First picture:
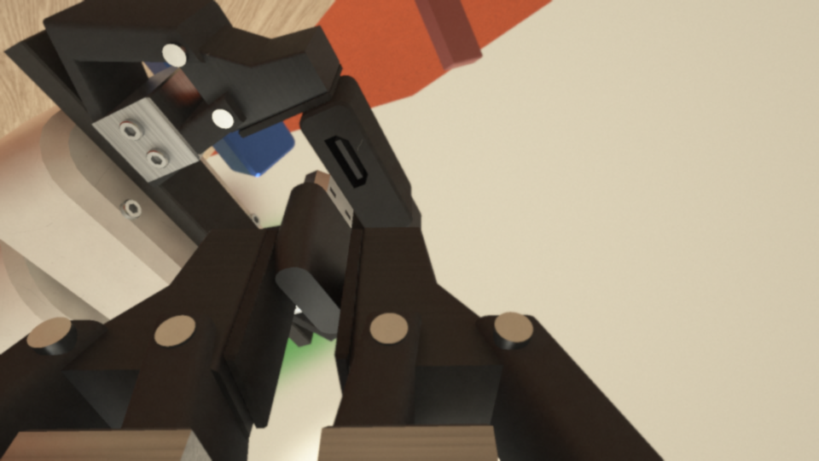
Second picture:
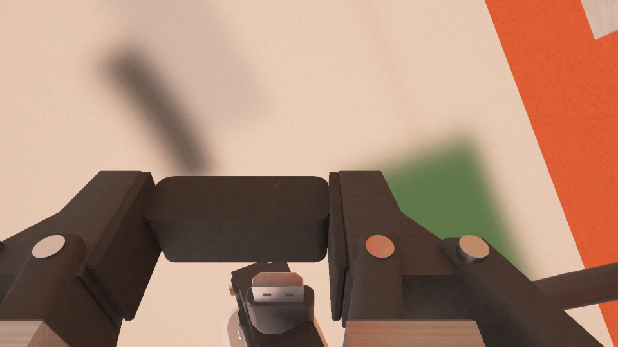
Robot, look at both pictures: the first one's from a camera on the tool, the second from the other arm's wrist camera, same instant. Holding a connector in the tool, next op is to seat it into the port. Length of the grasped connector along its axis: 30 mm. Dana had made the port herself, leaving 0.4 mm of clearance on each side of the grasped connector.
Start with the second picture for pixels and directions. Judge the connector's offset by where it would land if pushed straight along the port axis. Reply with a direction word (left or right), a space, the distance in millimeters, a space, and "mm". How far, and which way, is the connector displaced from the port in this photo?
right 1.0 mm
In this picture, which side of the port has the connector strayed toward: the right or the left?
It has strayed toward the right.
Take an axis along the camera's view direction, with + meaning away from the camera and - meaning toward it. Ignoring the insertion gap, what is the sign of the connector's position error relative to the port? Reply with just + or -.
-
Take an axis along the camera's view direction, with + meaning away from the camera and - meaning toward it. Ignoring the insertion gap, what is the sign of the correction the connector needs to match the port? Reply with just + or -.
+
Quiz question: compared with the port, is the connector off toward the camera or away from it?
Toward it
